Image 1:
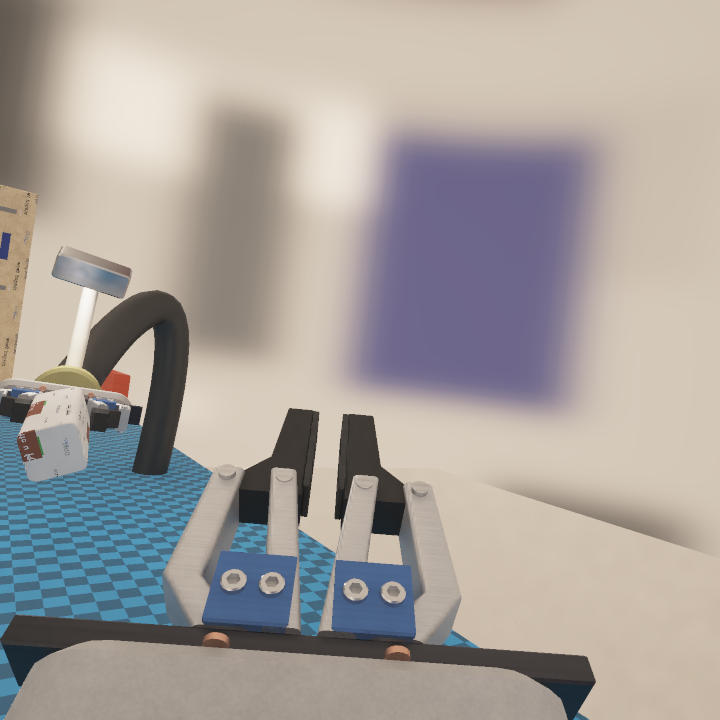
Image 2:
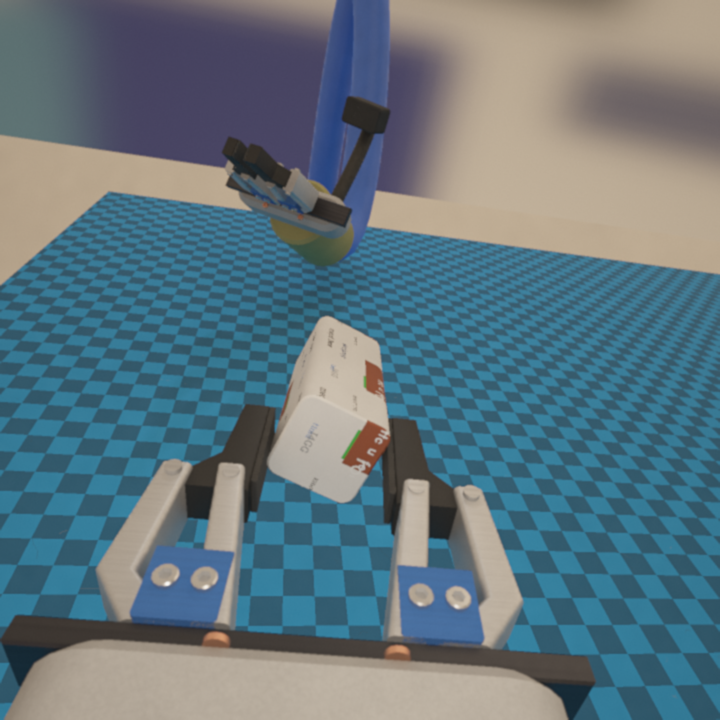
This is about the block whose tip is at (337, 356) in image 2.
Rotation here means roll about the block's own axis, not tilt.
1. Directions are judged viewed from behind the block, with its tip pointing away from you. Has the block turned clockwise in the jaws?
Yes
